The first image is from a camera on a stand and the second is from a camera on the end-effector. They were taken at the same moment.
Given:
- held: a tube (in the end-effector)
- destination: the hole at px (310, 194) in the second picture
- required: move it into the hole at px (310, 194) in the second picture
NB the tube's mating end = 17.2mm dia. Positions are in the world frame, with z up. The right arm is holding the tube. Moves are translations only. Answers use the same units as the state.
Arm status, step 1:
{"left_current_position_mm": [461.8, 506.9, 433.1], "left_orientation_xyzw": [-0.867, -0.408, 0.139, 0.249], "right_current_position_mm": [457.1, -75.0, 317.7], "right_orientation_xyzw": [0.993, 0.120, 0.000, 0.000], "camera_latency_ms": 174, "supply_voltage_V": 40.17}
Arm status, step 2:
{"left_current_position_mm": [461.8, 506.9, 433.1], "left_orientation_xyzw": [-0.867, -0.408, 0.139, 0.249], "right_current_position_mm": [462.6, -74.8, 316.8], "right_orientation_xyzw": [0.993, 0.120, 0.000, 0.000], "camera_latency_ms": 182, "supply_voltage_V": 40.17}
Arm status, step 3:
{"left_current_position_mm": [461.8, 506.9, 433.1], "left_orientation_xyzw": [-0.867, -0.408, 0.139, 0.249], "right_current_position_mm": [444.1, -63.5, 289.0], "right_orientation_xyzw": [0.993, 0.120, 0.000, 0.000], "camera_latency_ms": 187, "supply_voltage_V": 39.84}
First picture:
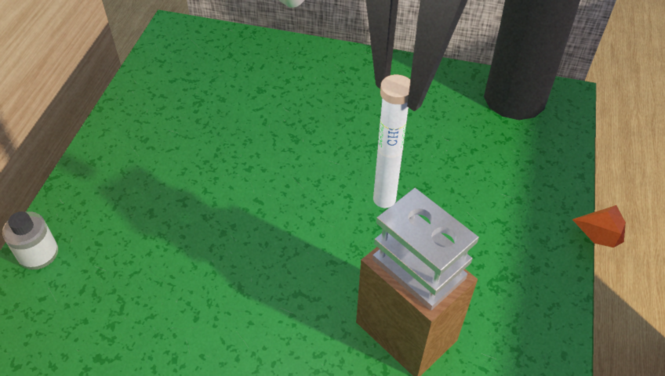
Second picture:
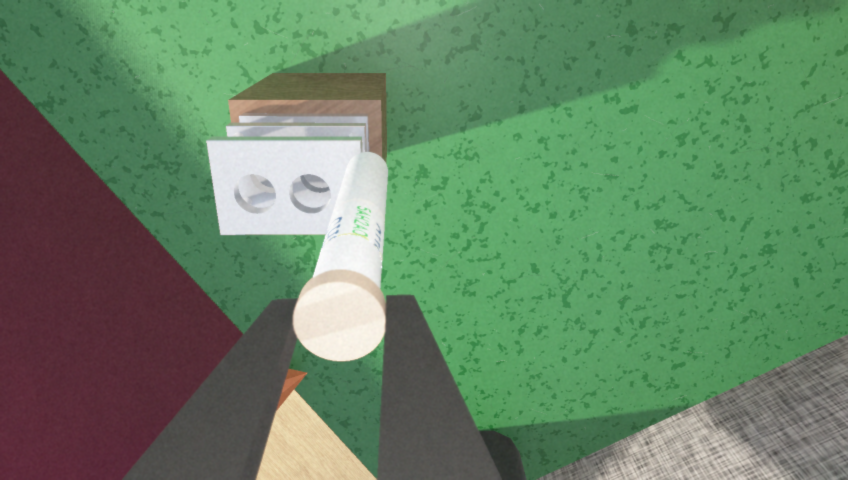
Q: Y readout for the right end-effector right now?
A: -63.5 mm
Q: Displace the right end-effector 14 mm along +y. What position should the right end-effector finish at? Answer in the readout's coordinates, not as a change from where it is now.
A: [444.1, -49.5, 289.0]
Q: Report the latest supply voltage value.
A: 39.84 V
